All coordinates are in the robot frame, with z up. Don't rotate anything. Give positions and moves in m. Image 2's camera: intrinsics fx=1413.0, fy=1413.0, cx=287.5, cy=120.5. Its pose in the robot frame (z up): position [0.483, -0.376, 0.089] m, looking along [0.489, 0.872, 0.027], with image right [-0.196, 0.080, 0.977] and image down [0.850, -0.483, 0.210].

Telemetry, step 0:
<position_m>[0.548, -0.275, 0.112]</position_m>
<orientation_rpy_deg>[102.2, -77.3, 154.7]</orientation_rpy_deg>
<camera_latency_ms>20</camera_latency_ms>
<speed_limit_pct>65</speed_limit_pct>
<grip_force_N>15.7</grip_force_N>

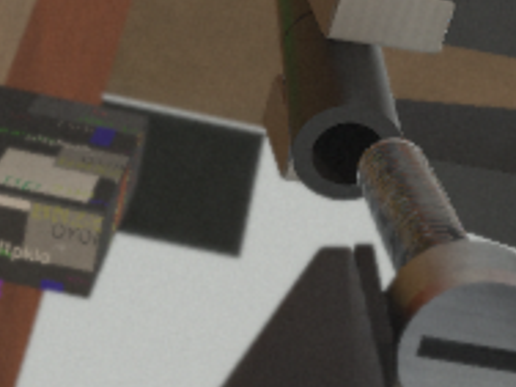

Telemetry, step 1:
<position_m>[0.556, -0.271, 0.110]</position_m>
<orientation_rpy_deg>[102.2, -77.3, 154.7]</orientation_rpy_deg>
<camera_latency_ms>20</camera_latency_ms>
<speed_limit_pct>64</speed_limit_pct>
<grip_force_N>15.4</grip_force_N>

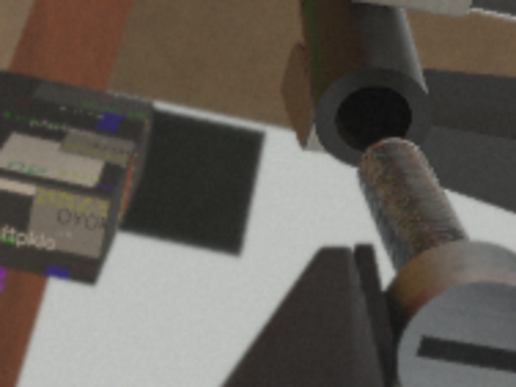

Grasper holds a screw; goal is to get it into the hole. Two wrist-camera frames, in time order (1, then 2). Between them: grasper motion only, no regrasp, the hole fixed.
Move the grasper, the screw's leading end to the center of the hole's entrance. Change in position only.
[-0.002, 0.007, -0.003]

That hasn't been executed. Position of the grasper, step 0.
[0.548, -0.275, 0.112]
